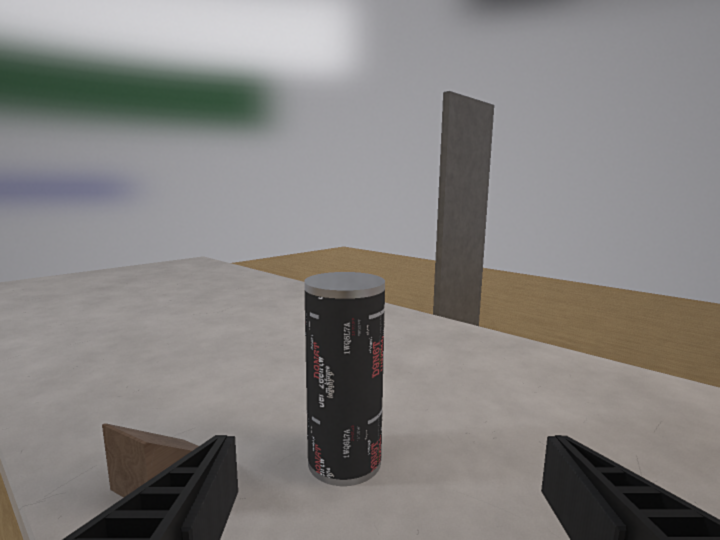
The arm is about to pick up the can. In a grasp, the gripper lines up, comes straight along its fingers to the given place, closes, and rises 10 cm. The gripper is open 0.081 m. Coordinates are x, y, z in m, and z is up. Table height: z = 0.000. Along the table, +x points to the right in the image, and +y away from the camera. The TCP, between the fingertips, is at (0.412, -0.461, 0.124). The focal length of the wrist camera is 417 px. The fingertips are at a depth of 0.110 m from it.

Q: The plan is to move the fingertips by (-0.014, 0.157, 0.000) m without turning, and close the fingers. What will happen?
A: It slips out as the fingers close.

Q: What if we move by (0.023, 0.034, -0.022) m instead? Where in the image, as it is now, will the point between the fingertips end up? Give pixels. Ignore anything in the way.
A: (448, 454)

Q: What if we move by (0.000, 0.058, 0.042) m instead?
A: (382, 264)
